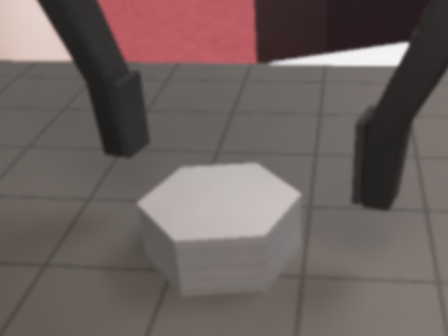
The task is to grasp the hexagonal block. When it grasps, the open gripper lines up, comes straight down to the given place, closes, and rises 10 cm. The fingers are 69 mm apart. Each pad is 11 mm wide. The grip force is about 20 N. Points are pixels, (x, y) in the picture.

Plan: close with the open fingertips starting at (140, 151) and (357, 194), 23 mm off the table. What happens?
The fingers miss it, and close on air.
